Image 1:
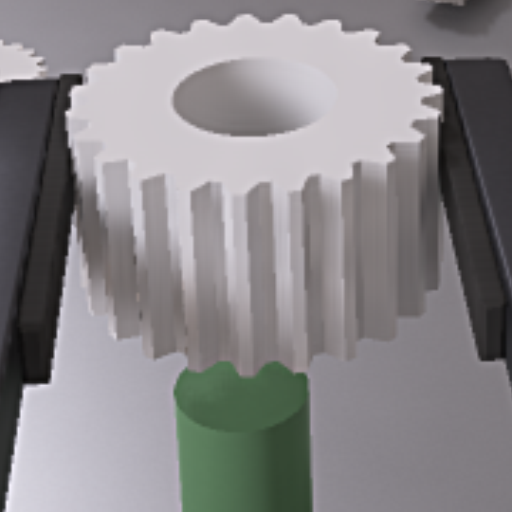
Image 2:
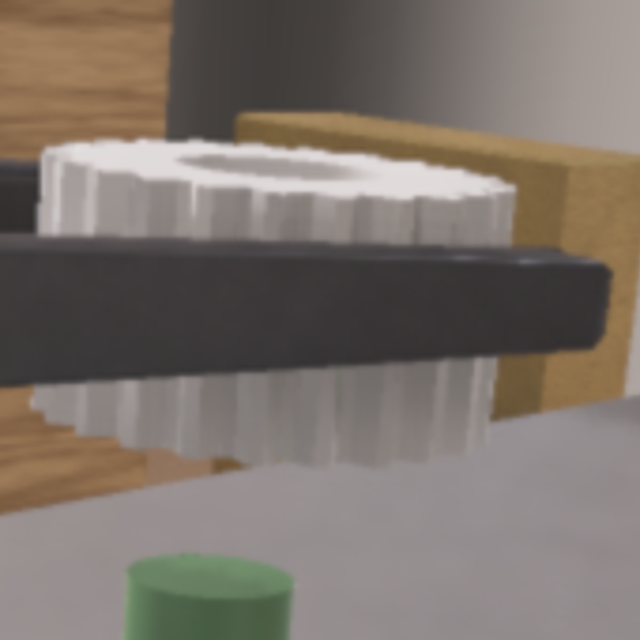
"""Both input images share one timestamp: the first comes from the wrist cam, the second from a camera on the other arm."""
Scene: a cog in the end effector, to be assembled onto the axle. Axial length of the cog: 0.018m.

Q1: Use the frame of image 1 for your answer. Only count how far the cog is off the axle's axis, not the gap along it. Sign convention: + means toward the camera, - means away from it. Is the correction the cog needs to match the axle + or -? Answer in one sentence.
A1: The correction is +.

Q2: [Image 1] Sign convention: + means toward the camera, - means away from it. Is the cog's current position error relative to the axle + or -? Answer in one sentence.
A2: The error is -.

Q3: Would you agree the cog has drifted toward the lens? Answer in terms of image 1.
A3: No

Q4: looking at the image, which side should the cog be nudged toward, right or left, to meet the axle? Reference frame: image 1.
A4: left
